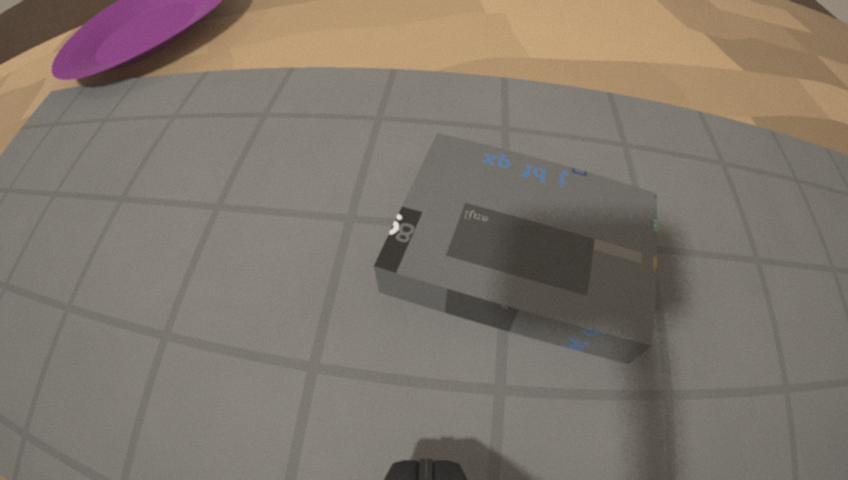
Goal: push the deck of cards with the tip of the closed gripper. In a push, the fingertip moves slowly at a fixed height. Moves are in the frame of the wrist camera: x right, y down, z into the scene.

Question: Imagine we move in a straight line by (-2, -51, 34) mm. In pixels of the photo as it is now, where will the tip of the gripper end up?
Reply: (419, 257)

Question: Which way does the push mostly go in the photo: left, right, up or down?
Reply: up

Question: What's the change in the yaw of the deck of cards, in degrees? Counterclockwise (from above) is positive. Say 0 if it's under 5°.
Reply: -14
